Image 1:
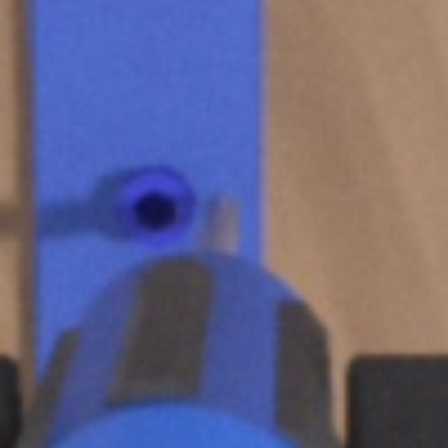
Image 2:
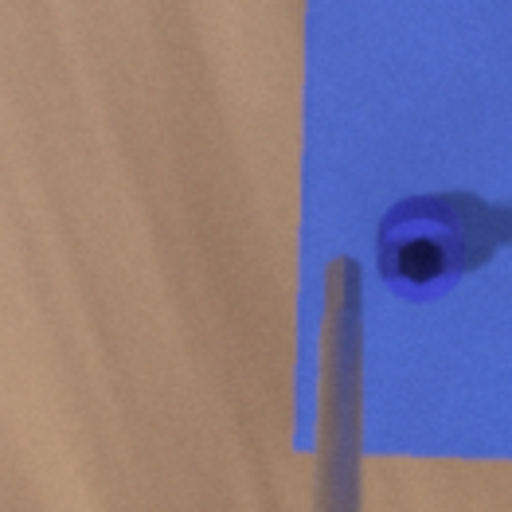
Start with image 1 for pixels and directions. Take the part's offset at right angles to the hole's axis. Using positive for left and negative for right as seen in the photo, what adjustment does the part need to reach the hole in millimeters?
+5 mm
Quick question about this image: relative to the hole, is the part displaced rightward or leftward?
It's displaced rightward.
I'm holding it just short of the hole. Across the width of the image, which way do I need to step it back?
To the left.
